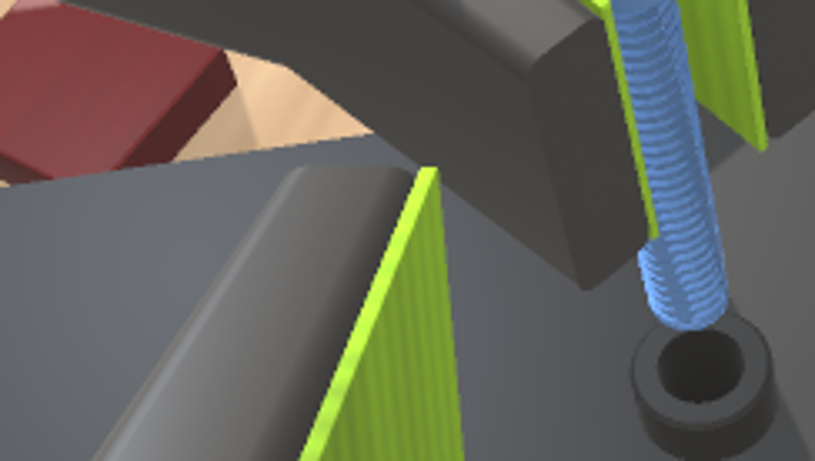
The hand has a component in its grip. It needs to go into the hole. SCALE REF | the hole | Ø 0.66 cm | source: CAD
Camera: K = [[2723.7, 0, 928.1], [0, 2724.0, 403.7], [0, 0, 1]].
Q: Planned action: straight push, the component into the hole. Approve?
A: Yes. It's lined up and straight, so slide it straight in.
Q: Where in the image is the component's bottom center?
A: (689, 299)
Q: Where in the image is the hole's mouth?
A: (700, 365)
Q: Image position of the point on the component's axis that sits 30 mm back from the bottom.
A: (636, 39)
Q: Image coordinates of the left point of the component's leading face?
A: (650, 306)
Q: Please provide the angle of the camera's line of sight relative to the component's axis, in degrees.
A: 34°
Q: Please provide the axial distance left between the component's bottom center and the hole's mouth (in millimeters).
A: 8.8 mm
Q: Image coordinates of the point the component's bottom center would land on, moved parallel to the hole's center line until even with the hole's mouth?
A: (702, 362)
